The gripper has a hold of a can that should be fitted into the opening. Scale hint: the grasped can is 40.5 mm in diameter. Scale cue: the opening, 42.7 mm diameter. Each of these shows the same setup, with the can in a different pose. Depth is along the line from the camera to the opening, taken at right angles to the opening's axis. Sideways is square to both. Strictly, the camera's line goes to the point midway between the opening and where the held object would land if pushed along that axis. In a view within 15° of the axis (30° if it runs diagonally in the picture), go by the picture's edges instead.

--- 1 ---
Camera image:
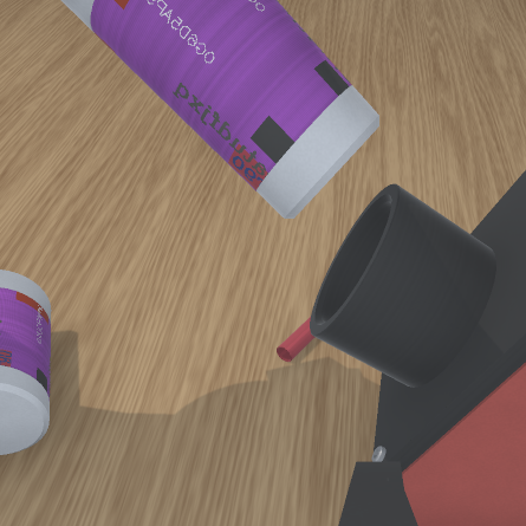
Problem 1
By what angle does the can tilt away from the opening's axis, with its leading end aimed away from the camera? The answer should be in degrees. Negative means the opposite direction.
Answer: -7
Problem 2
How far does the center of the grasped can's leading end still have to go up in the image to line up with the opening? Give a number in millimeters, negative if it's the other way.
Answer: -19
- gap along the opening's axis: 17 mm

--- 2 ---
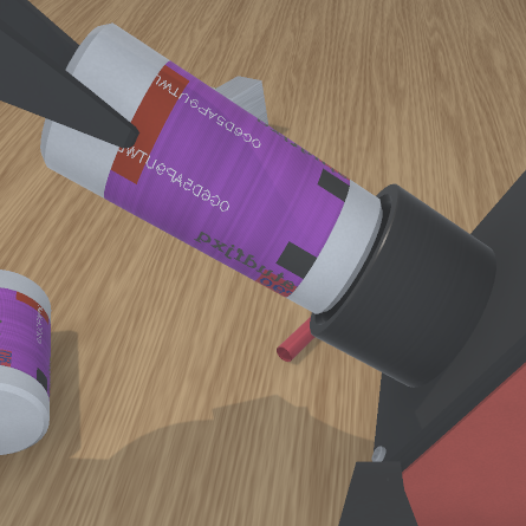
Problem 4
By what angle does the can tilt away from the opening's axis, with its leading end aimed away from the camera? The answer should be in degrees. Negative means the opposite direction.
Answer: 0
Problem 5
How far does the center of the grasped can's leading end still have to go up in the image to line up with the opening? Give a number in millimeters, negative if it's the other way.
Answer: 0
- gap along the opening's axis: 0 mm

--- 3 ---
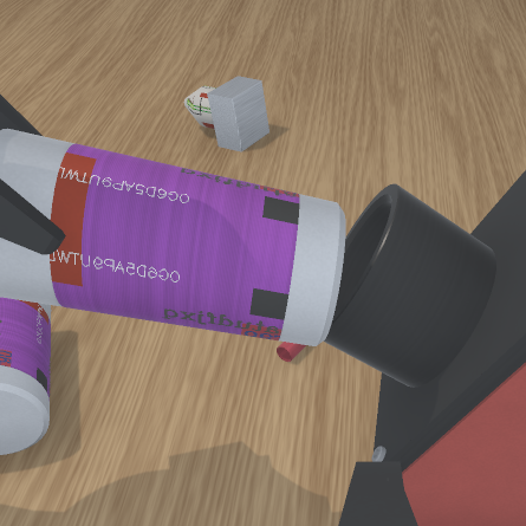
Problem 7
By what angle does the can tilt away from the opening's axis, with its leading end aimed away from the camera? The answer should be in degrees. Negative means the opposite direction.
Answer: -3
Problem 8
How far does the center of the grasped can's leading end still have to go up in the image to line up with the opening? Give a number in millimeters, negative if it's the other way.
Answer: 7
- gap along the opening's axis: 6 mm

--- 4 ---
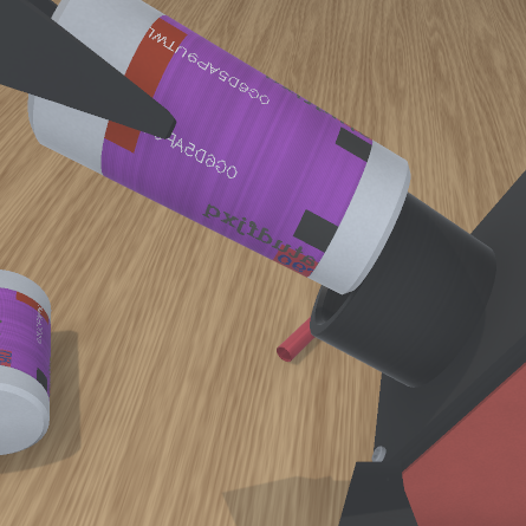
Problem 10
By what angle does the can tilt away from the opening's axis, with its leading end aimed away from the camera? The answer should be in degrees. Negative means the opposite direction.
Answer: -3
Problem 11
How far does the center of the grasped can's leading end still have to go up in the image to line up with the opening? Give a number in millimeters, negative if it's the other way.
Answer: -11
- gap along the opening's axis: 2 mm

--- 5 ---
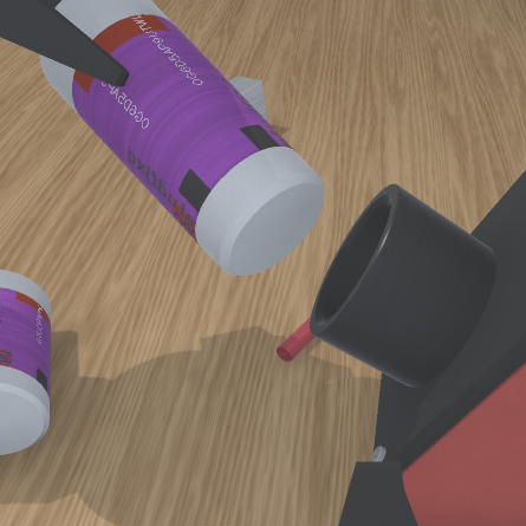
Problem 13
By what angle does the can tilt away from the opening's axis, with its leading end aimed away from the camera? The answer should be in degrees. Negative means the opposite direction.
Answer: -31
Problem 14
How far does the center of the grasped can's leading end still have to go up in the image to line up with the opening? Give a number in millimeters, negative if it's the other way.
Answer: 4
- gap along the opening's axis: 23 mm

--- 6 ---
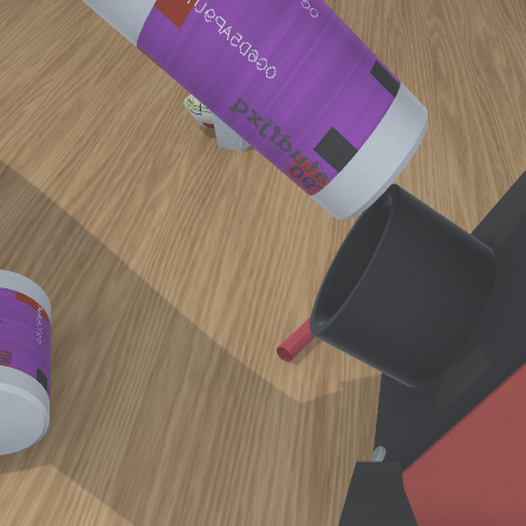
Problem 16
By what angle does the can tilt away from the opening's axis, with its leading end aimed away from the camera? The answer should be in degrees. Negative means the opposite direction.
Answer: 2
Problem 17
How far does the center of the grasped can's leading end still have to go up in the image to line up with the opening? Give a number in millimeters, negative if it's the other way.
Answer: -28
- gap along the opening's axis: 5 mm

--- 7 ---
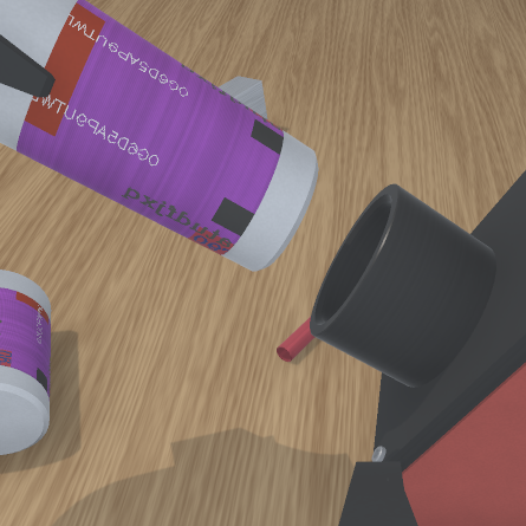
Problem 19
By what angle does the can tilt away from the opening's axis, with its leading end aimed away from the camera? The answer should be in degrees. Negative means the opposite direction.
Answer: 9
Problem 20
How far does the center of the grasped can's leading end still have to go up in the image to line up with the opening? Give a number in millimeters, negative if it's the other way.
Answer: -2
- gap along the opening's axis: 23 mm

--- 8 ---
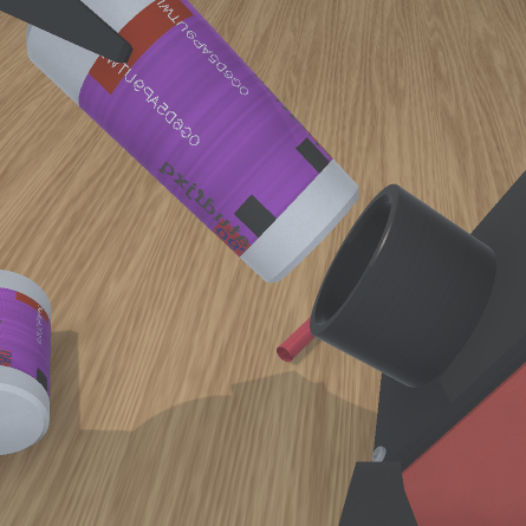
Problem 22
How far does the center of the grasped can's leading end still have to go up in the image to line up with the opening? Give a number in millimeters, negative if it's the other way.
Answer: 0
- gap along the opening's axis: 12 mm
